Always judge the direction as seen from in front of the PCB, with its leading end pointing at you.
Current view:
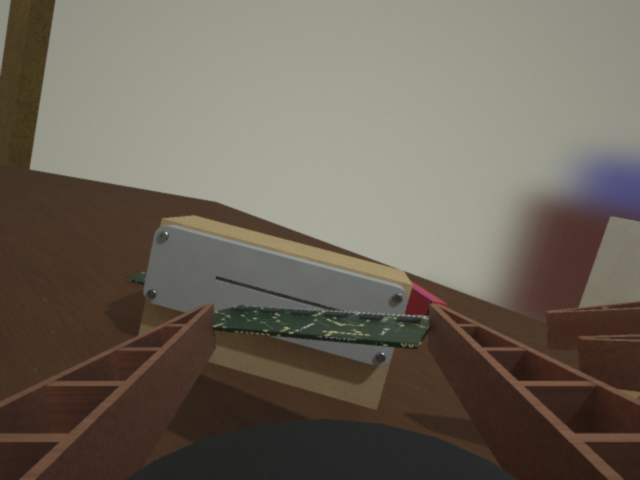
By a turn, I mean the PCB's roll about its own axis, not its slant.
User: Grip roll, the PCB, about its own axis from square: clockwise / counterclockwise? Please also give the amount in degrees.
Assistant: 0°

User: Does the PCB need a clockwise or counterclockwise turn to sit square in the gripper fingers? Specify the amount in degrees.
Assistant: 0°
